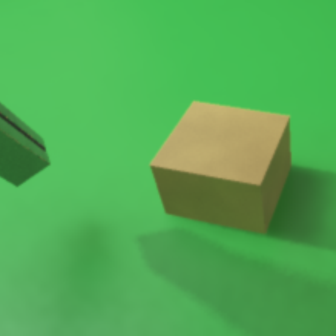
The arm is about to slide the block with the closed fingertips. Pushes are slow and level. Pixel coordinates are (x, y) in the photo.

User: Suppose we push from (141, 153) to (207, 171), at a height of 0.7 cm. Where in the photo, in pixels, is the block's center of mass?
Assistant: (227, 164)

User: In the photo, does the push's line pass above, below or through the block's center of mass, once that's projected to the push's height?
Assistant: Through it

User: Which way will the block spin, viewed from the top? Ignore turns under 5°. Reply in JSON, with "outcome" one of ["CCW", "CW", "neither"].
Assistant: {"outcome": "neither"}
